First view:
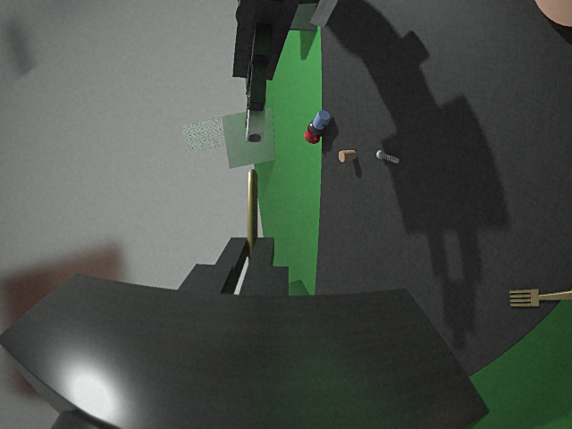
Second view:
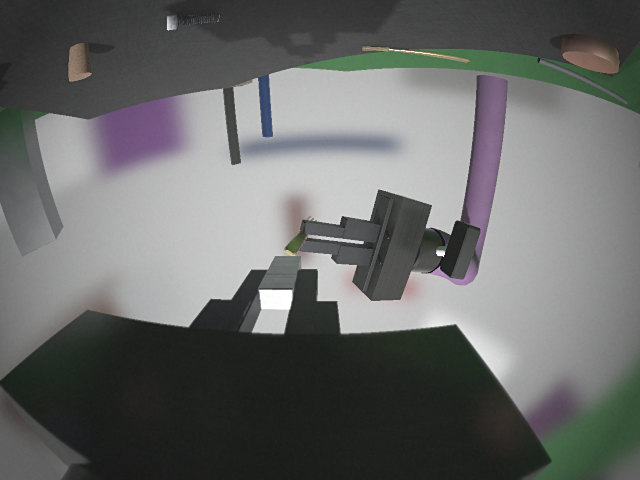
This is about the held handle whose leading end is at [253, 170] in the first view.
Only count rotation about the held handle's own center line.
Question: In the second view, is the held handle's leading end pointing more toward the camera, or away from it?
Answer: Toward
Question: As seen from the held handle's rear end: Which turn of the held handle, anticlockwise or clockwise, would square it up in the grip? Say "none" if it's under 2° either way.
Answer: Clockwise
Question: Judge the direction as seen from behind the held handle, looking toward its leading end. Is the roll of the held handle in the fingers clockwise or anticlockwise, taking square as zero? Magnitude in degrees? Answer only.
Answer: 19° anticlockwise
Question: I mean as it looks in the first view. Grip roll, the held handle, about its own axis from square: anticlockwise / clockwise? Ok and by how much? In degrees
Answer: 19° anticlockwise
